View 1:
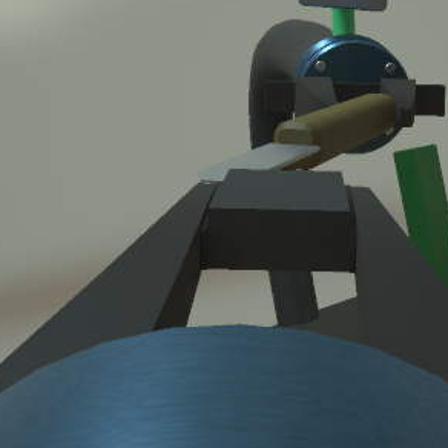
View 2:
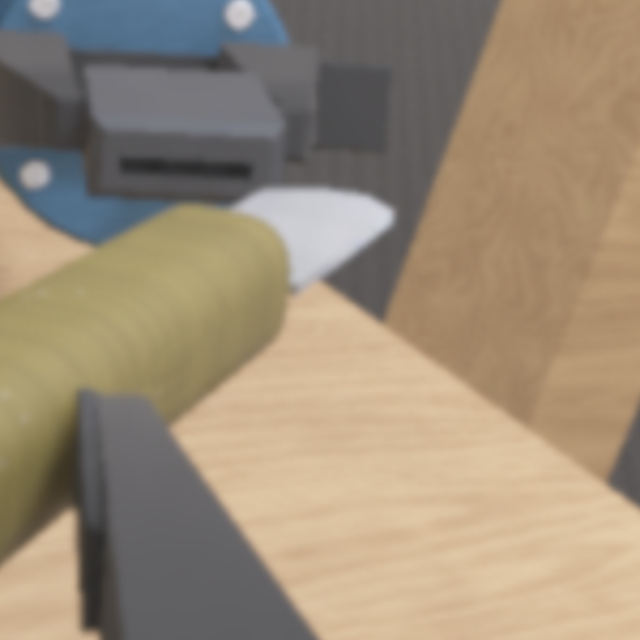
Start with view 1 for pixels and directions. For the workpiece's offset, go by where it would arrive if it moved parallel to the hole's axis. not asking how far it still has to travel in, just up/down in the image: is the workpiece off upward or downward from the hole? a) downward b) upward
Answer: b
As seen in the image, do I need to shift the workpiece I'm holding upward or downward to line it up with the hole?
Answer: downward
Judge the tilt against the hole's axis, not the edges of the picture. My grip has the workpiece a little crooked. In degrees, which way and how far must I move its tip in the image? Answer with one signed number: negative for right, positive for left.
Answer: -21.9°
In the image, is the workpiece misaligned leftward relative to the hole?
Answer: Yes
